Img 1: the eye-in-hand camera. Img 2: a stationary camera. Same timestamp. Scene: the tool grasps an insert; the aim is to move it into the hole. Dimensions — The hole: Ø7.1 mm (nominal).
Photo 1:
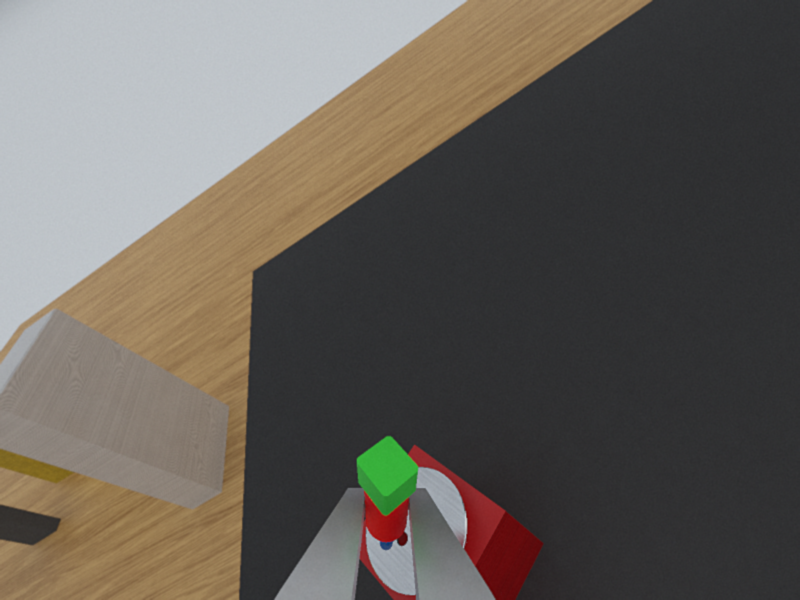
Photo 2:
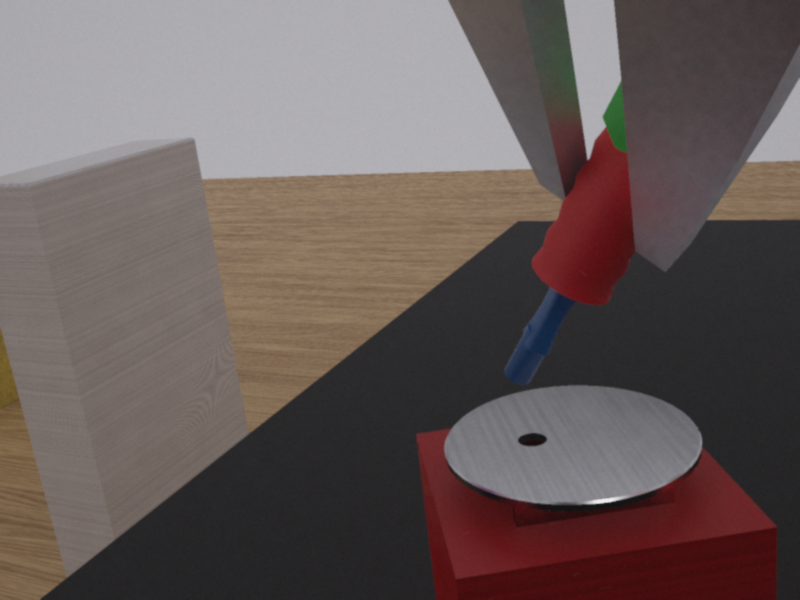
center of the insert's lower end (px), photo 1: (386, 543)
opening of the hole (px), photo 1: (402, 538)
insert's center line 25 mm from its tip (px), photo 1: (386, 522)
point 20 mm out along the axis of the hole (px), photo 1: (383, 530)
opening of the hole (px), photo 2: (532, 439)
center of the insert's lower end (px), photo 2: (516, 375)
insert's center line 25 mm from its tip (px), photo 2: (564, 290)
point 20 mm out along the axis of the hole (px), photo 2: (526, 363)
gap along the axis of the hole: 19.3 mm
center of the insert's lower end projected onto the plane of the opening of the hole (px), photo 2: (522, 450)
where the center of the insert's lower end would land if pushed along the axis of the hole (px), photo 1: (404, 550)
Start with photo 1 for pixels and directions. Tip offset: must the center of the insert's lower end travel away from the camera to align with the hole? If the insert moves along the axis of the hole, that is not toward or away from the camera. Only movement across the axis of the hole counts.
yes
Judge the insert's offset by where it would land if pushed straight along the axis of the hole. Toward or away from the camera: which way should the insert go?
Away from the camera
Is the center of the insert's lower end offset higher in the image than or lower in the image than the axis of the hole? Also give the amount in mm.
4.7 mm lower
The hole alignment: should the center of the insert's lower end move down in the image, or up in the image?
up
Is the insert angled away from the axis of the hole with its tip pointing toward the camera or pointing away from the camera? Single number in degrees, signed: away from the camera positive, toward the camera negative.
25
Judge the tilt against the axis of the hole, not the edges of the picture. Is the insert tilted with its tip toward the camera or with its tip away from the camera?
It's tilted 25° with its tip away from the camera.
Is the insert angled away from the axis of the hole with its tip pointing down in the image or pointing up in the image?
down
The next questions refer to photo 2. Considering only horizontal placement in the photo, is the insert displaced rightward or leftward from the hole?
It's displaced leftward.
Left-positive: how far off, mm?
2.5 mm
